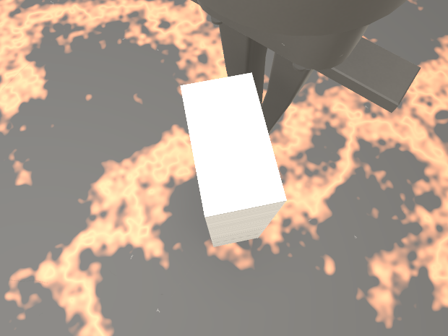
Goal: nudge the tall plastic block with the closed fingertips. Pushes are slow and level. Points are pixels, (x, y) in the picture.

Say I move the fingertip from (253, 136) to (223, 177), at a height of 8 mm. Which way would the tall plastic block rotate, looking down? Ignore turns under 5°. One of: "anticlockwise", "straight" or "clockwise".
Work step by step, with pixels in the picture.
In the picture, it goes mostly down.
The center of mass is at (228, 179). Projected to the push's height, it's at (227, 199).
The push's line passes left of the center of mass.
Pushing down, left of the center of mass, turns it counterclockwise.
Answer: anticlockwise
